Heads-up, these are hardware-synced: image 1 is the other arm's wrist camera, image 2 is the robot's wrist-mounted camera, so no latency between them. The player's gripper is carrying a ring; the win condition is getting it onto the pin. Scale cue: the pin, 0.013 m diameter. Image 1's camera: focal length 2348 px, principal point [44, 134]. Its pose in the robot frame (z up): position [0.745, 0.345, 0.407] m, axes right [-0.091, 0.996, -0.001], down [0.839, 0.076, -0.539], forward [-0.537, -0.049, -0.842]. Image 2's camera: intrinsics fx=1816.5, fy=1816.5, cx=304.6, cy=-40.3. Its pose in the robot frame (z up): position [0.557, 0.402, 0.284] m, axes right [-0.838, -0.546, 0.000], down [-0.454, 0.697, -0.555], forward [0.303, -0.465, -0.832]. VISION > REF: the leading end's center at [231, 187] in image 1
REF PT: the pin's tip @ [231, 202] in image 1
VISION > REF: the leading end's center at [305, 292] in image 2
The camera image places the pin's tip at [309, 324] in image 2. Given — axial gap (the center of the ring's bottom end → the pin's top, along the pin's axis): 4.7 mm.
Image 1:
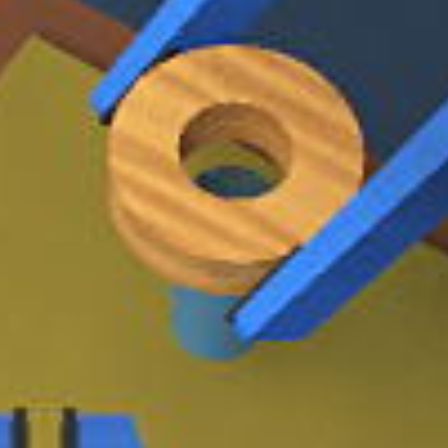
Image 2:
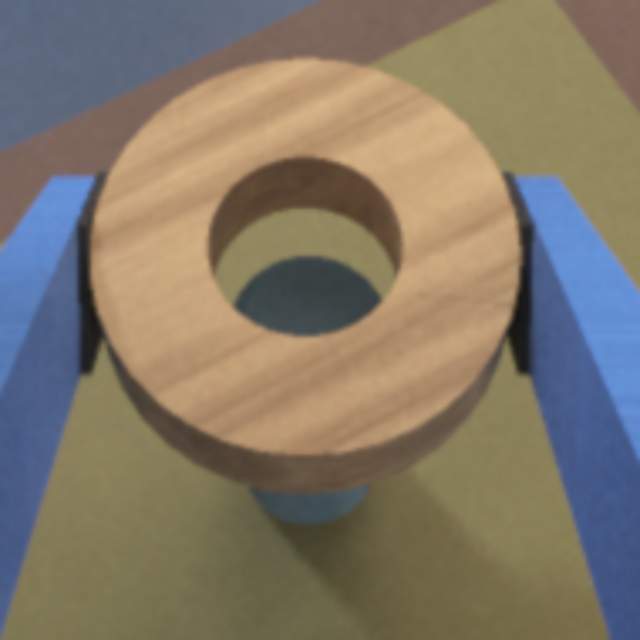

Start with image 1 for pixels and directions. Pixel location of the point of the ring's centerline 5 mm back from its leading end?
[233, 167]
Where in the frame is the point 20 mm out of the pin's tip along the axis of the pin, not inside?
[242, 118]
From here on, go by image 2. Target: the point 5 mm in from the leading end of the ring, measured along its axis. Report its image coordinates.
[305, 266]
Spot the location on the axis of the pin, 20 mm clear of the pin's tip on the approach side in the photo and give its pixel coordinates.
[309, 213]
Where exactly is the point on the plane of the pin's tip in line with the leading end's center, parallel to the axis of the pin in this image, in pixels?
[305, 316]
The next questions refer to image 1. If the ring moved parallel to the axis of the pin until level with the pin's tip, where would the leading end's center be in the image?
[228, 206]
